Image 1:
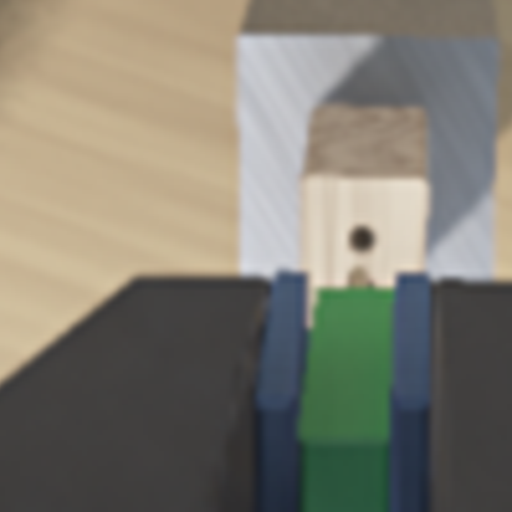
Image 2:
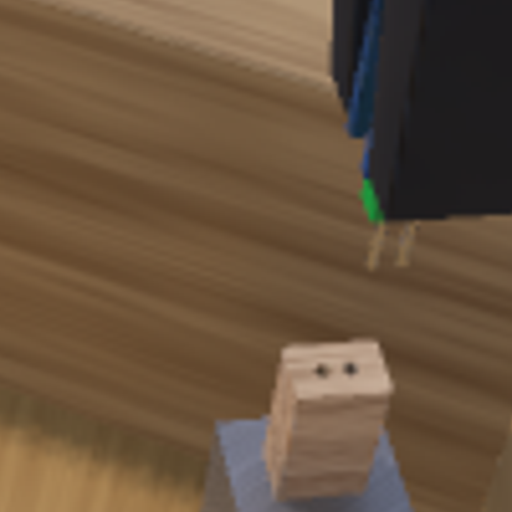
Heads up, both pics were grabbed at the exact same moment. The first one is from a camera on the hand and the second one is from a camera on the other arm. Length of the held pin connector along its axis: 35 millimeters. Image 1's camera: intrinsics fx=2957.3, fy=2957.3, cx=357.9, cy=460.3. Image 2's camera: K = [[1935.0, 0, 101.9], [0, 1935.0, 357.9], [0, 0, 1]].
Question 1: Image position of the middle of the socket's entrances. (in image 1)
x=362, y=265
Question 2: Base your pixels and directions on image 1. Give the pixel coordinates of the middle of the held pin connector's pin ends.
x=357, y=305
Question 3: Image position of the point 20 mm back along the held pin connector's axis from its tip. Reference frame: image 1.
x=350, y=414
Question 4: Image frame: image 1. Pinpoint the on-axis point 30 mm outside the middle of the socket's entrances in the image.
x=352, y=414
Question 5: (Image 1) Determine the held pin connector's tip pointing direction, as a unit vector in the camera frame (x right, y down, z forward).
[0.02, -0.35, 0.94]
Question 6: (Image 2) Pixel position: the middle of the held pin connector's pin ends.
x=386, y=264
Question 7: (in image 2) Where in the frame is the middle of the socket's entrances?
x=337, y=369
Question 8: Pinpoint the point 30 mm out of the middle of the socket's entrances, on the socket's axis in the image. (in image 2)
x=379, y=191
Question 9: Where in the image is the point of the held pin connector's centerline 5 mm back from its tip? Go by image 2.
x=393, y=233
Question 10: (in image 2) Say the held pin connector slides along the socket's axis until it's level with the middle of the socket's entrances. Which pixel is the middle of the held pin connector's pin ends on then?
x=360, y=367
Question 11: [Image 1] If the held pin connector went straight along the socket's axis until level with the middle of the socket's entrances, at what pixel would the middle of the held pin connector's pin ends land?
x=363, y=223
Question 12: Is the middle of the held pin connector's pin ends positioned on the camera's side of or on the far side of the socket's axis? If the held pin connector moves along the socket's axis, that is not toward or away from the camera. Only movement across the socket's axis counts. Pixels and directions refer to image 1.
camera's side
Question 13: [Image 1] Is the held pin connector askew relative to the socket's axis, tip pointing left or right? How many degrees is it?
0.0°
